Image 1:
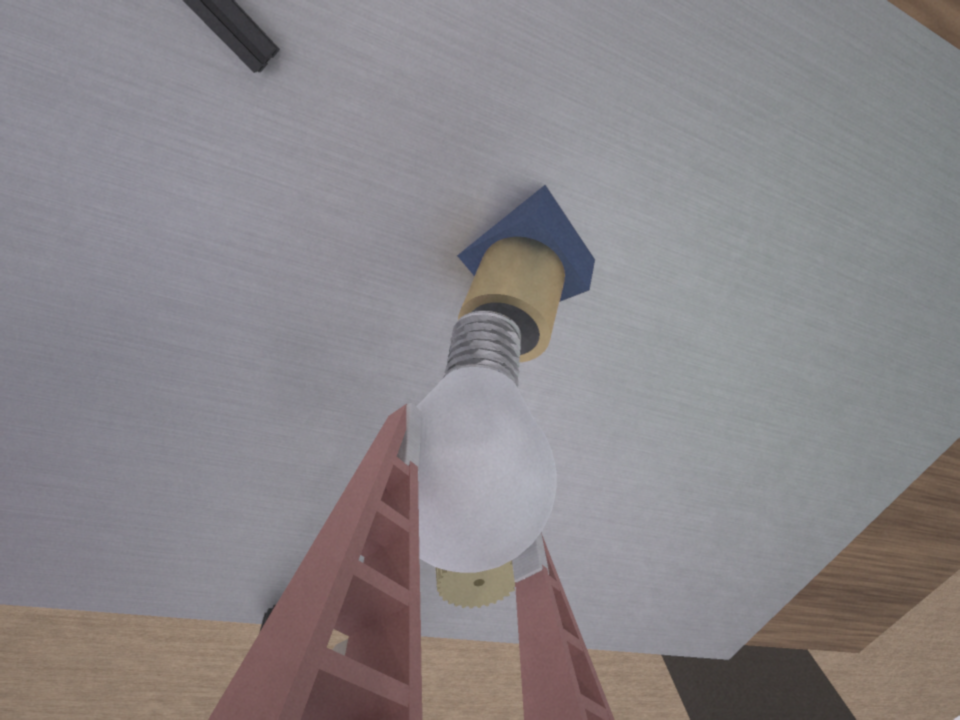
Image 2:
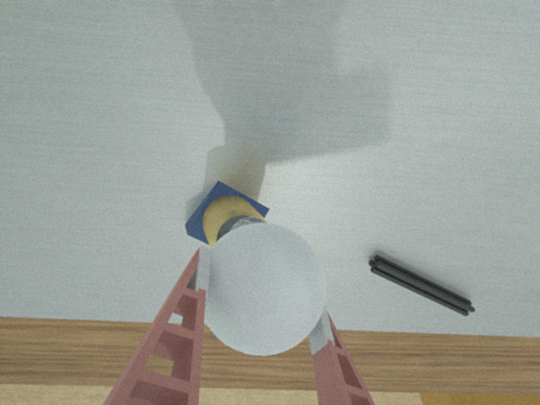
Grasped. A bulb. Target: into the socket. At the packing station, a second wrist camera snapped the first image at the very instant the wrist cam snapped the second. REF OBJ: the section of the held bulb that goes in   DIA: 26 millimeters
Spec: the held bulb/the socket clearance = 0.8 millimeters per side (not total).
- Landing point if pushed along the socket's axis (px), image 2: [249, 235]
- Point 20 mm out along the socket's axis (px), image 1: [489, 370]
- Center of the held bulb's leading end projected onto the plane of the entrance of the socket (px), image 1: [489, 327]
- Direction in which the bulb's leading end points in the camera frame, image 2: [-0.13, -0.25, 0.96]
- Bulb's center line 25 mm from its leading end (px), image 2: [254, 255]

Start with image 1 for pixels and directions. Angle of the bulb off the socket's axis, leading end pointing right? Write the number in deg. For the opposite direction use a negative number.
-9.0

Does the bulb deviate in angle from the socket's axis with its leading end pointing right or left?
Left
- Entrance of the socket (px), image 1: [503, 330]
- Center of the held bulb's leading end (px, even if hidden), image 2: [250, 237]
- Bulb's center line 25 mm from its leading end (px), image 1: [479, 388]
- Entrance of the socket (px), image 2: [240, 238]
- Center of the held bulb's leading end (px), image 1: [487, 333]
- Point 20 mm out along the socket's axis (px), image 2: [248, 251]

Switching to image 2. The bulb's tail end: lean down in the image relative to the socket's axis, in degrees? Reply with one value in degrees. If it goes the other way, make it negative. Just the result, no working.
+0.8
